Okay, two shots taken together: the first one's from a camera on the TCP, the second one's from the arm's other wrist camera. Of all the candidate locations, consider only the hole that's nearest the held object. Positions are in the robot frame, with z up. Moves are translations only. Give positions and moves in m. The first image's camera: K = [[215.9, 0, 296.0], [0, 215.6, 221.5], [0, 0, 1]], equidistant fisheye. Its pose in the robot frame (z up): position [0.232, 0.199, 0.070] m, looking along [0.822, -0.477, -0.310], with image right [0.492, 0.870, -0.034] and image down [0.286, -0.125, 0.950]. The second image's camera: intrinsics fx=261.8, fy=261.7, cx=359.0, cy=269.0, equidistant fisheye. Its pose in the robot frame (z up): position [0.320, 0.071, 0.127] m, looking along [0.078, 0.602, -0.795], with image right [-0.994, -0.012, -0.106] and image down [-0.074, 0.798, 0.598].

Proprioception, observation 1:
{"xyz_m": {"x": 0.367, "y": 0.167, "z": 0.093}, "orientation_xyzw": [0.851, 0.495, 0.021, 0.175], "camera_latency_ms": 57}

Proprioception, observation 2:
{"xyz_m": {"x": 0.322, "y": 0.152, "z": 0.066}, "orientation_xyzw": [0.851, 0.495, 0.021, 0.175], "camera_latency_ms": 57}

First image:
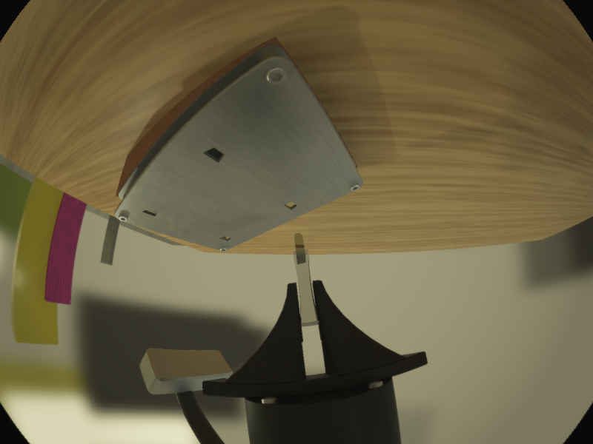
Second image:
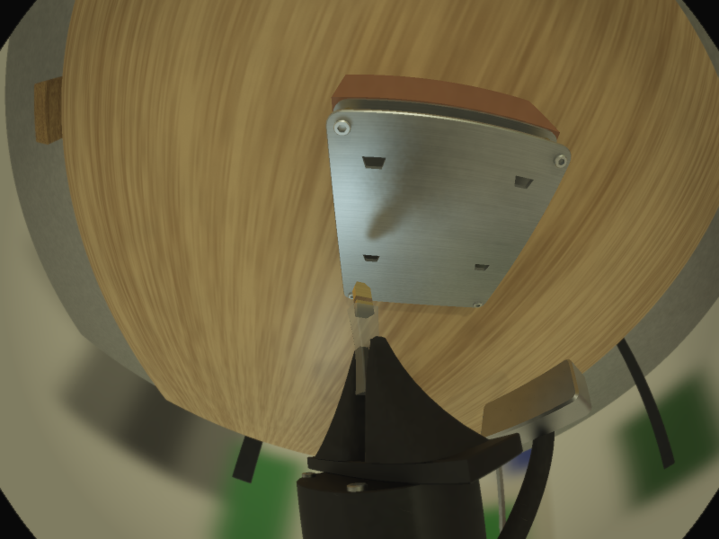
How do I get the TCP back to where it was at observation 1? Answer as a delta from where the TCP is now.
{"x": 0.045, "y": 0.015, "z": 0.027}
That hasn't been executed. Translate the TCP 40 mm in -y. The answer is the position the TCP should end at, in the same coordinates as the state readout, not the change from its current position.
{"x": 0.322, "y": 0.112, "z": 0.066}
